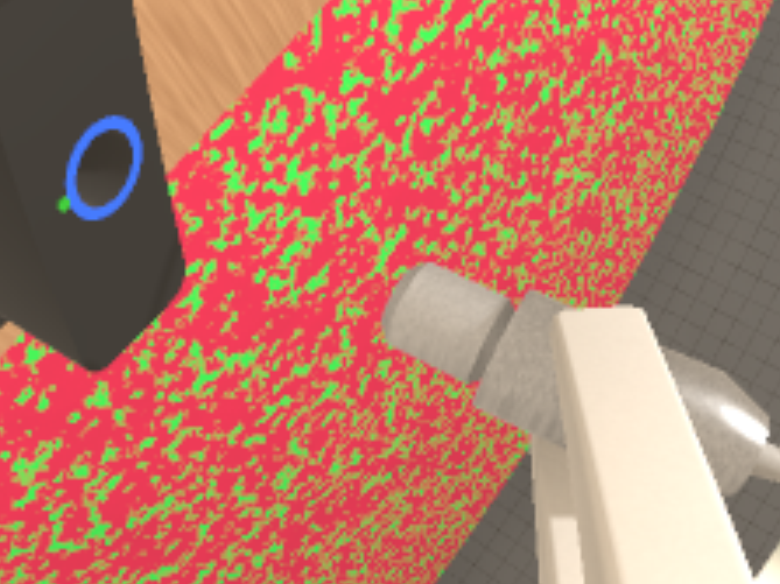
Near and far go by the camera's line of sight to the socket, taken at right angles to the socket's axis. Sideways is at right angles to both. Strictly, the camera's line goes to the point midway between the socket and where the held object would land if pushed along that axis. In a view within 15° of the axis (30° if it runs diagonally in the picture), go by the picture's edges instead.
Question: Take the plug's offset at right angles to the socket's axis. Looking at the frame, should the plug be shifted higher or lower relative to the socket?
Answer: Higher
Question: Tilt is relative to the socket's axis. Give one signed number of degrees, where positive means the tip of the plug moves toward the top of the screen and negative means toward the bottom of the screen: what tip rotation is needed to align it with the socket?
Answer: -6
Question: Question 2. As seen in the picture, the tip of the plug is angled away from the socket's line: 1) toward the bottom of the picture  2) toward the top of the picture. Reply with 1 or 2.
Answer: 2
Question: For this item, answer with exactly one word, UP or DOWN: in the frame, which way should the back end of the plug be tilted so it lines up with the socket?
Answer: UP
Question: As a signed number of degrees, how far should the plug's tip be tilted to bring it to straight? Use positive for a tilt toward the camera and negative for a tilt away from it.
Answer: -6°
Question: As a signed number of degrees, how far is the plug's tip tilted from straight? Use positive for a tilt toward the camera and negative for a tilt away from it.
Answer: +6°
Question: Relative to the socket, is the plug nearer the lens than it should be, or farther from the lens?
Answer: Farther
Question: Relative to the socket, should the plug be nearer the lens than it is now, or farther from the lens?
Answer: Nearer
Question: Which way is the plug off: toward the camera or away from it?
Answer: Away from the camera, 5.6 mm.
